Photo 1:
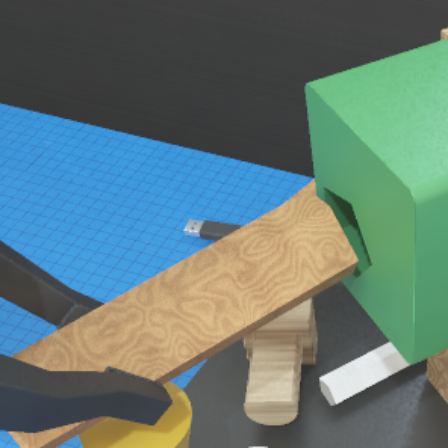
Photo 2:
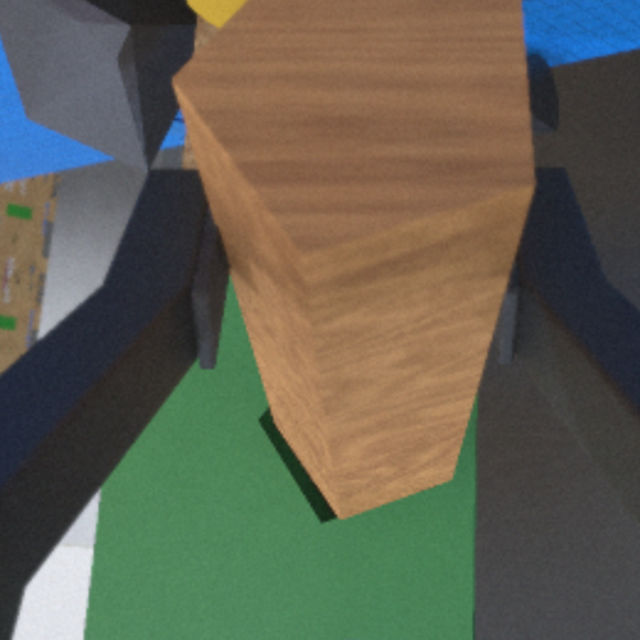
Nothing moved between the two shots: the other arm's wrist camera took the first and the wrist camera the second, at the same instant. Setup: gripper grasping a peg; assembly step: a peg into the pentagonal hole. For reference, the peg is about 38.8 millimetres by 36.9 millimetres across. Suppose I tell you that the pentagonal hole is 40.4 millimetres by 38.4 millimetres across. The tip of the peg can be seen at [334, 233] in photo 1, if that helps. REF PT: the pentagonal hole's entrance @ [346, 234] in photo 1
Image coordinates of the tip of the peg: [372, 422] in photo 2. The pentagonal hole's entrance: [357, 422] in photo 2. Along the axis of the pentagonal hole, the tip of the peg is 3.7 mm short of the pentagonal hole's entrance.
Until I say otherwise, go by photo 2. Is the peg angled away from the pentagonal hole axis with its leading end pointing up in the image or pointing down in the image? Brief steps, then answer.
Leading end at [372, 422]
50 mm back along its center line: [371, 352]
If it were straight, that would be at [370, 407]
The difference has a component of 55.6 px up in the image
At about 5.98 px/mm, that's 55.6 / 5.98 = 9.3 mm
Its tail end leans asin(9.3 / 50) = 11° that way, so its leading end points down in the image
Final answer: down
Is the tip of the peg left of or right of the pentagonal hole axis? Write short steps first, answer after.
Leading end at [372, 422], pentagonal hole at [357, 422]
Gap along the axis ≈ 3.7 mm
Pushed straight in, it lands at [372, 423]
Its miss has a component of 14.9 px right
Scale that way ≈ 4.67 px/mm
Offset = 14.9 / 4.67 = 3.2 mm
Final answer: right
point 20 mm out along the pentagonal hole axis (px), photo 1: [303, 251]
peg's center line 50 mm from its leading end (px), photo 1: [229, 293]
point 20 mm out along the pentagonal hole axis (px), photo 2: [355, 417]
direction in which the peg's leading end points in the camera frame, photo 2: [-0.05, 0.51, 0.86]
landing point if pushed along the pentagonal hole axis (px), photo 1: [342, 229]
